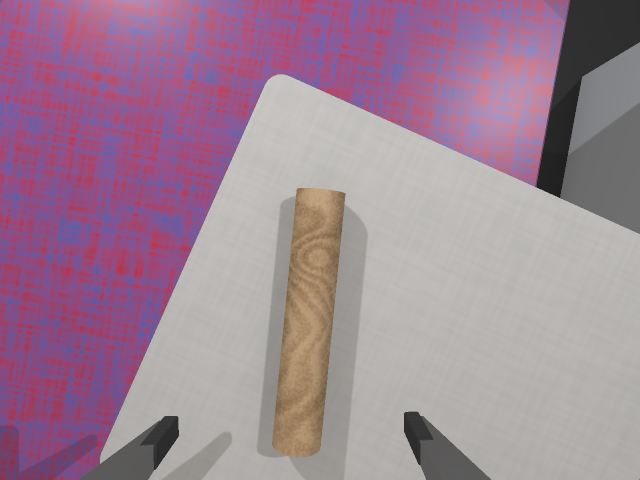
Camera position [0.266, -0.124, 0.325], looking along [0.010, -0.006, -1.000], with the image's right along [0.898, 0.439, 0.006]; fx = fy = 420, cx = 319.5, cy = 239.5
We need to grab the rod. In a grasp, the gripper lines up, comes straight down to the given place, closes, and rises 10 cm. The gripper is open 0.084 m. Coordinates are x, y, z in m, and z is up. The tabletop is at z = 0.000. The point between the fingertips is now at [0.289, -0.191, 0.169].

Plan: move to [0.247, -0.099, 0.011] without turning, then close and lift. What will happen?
It's held firmly, and lifts cleanly.

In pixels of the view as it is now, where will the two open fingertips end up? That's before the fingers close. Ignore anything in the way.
[252, 195] and [365, 193]

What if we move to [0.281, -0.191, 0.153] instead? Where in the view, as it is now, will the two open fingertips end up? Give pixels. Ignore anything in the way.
[176, 400] and [380, 397]
